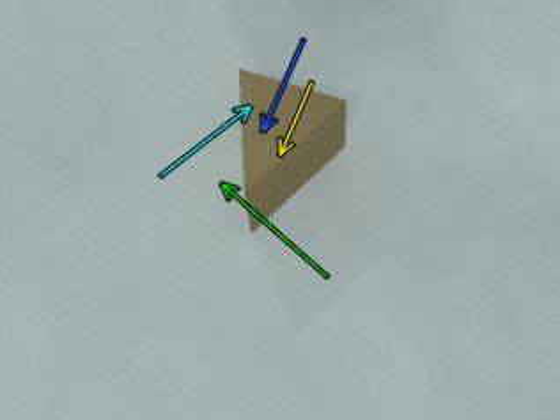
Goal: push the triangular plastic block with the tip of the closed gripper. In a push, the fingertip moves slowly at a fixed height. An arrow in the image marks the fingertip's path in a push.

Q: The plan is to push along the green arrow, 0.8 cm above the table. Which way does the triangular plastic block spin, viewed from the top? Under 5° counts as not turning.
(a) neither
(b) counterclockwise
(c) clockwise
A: c
